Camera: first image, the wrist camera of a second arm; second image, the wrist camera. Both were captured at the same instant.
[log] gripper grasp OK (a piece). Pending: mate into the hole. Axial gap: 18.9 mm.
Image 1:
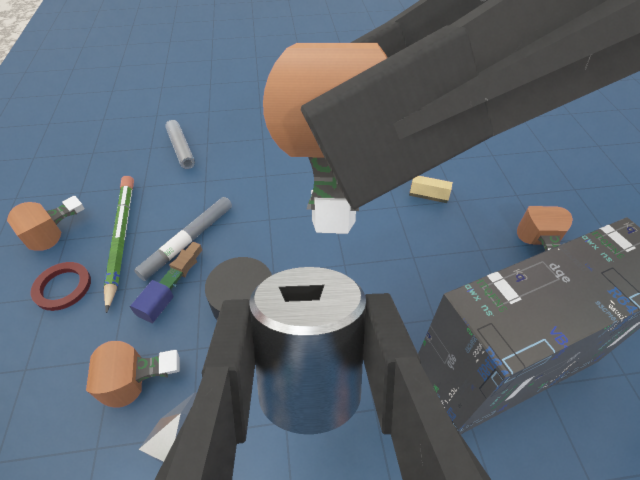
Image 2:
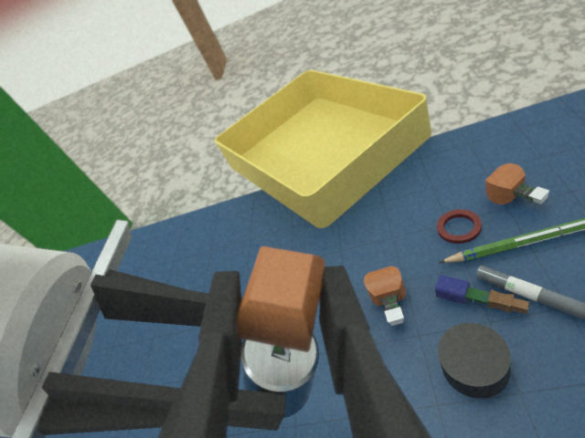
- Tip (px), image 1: (332, 227)
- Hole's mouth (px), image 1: (301, 293)
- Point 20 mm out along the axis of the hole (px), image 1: (299, 225)
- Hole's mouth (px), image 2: (281, 345)
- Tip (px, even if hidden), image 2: (282, 344)
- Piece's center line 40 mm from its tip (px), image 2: (282, 279)
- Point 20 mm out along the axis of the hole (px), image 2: (283, 321)
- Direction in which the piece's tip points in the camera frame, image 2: [-0.02, 0.68, 0.73]
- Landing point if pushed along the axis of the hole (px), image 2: (280, 366)
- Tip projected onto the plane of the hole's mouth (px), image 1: (332, 291)
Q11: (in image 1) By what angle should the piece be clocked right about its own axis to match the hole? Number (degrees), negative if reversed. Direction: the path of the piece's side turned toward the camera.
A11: 9
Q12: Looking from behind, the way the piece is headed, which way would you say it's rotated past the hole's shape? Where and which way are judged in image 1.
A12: Clockwise.
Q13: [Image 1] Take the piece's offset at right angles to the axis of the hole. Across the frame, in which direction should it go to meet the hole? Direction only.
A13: left
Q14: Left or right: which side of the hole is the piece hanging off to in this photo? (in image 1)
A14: right
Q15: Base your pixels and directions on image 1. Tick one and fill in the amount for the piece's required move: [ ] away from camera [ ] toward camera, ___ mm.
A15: Toward camera, 1 mm
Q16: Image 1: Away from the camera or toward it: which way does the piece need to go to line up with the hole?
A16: toward
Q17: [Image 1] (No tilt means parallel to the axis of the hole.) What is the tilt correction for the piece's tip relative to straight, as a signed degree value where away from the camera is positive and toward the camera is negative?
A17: -2°
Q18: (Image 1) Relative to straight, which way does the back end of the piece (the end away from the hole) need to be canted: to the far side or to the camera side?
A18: Far side
